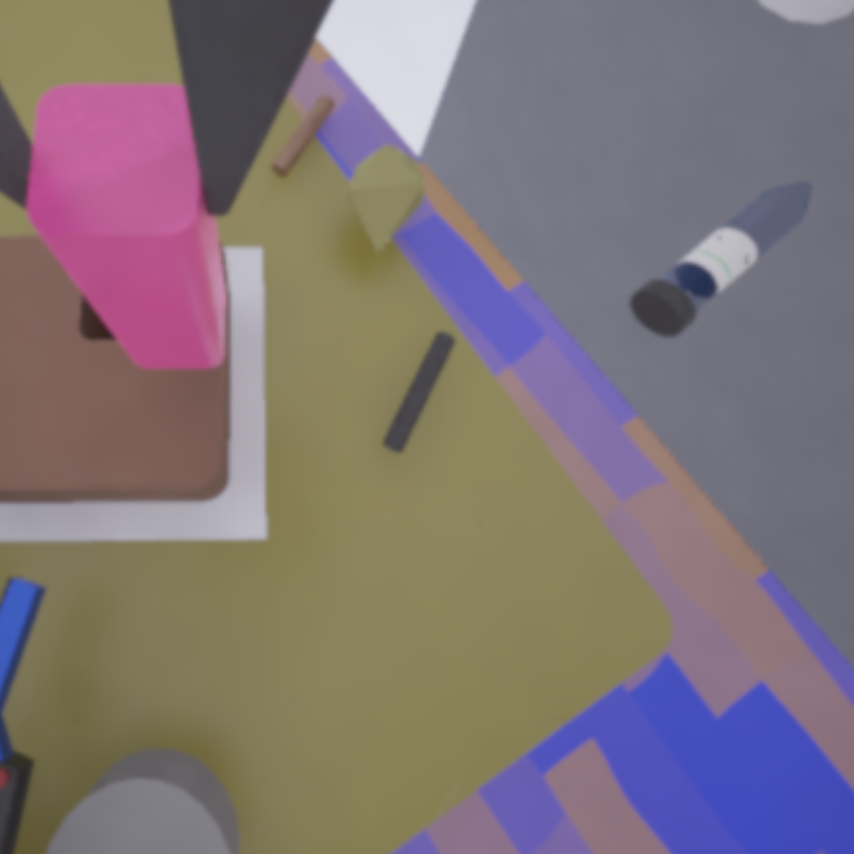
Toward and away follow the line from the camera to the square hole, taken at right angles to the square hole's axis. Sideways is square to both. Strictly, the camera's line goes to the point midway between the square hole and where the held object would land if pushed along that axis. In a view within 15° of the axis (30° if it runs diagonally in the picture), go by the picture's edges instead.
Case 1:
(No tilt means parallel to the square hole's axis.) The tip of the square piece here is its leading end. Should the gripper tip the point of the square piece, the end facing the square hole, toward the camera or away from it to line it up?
Toward the camera
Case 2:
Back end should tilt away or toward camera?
away
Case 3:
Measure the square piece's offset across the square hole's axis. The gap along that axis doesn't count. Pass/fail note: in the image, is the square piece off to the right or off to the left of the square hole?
Off to the right
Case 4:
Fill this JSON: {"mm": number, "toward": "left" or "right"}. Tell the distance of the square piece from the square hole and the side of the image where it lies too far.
{"mm": 13.8, "toward": "right"}
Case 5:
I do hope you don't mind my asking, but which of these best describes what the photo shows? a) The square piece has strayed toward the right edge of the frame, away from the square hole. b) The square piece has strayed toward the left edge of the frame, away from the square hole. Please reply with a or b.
a
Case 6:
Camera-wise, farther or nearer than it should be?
Nearer
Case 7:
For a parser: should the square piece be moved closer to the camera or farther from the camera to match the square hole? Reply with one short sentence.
It should be moved farther from the camera.
